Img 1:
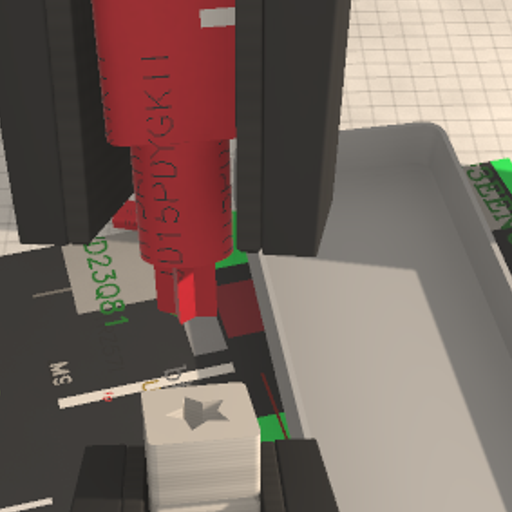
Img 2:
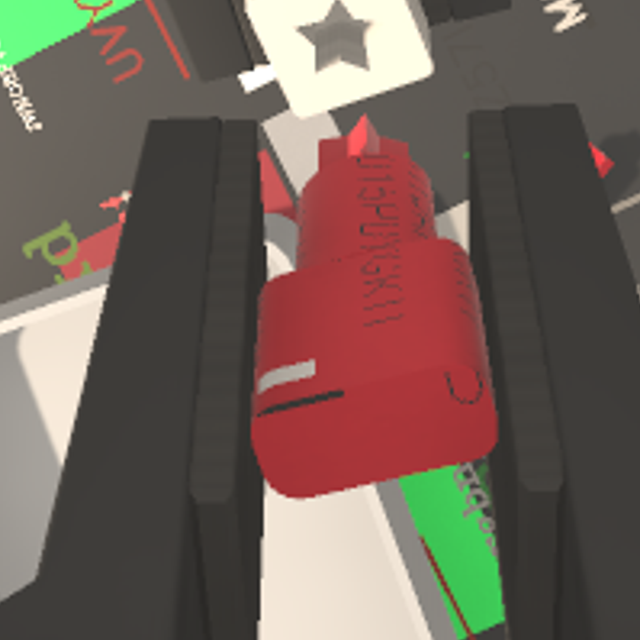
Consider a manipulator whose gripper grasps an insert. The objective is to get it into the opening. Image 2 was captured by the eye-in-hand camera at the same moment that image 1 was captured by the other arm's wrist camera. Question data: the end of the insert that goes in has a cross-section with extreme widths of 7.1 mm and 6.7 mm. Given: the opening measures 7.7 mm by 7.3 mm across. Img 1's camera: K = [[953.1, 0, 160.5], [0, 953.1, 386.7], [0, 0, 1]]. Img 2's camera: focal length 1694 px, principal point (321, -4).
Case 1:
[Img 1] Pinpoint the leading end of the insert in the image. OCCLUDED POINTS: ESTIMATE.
(190, 308)
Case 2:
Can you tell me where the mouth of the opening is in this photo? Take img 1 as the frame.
(198, 412)
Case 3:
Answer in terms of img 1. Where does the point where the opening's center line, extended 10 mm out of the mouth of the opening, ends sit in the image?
(196, 335)
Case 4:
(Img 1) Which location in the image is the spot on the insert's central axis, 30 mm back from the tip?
(173, 40)
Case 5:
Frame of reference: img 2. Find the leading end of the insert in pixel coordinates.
(362, 153)
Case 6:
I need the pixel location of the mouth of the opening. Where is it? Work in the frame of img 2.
(340, 38)
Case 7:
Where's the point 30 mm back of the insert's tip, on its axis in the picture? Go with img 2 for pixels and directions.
(372, 378)
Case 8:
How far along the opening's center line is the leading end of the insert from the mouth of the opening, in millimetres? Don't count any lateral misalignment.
11.2 mm
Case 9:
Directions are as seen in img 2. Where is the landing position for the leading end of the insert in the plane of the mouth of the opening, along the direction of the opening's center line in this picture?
(359, 80)
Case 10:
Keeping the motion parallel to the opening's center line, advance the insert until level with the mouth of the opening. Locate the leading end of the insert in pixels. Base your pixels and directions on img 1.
(193, 393)
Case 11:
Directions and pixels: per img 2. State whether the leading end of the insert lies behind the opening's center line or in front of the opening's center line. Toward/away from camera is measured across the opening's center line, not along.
Behind
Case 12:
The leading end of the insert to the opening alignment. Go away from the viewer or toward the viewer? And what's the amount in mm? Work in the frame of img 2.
Toward, 4.2 mm
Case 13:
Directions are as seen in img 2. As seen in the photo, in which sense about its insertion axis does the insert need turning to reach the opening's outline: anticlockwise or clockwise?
anticlockwise
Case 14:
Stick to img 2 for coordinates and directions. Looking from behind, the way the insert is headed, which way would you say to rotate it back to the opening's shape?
Counterclockwise.
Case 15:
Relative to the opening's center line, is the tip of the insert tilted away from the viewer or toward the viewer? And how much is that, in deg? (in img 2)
Away, 5 deg
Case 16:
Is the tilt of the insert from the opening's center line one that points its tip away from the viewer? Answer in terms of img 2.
Yes
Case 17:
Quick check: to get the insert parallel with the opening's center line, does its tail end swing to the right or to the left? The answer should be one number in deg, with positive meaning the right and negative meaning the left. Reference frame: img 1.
1
